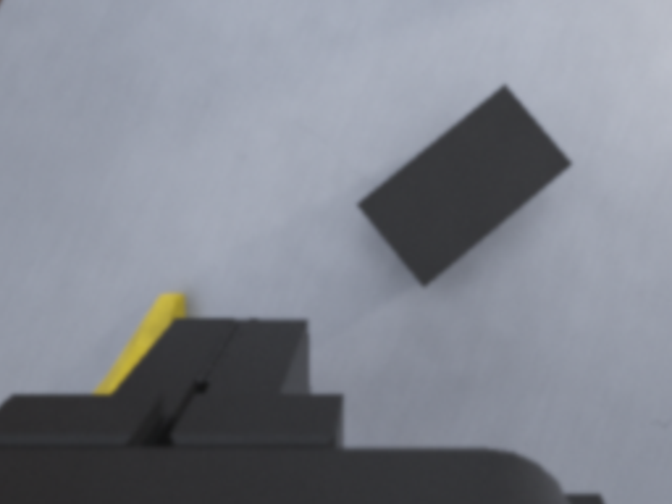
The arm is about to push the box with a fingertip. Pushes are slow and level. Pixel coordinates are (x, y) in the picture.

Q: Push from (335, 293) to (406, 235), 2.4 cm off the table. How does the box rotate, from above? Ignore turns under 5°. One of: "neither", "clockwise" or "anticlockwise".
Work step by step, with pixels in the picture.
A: In the picture, it goes mostly right.
The center of mass is at (460, 190).
The push's line passes through the center of mass.
Pushing right, through the center of mass, slides it with almost no turn.
Answer: neither
